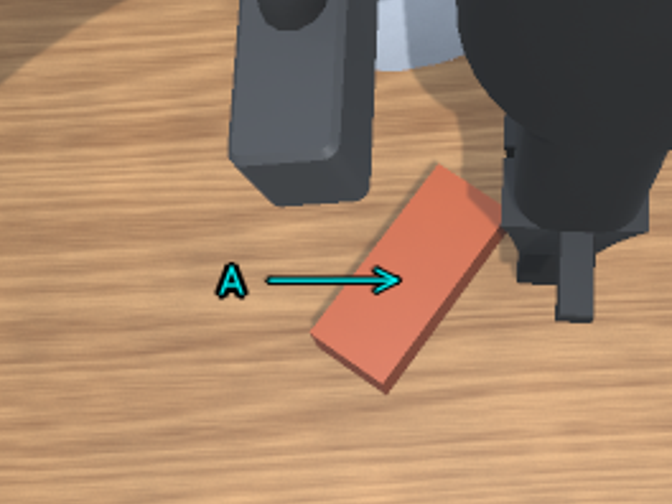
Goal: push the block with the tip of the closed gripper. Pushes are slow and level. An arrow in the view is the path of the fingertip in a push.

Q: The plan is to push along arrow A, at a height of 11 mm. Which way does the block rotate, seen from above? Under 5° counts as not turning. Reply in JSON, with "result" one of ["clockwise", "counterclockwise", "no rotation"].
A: {"result": "counterclockwise"}
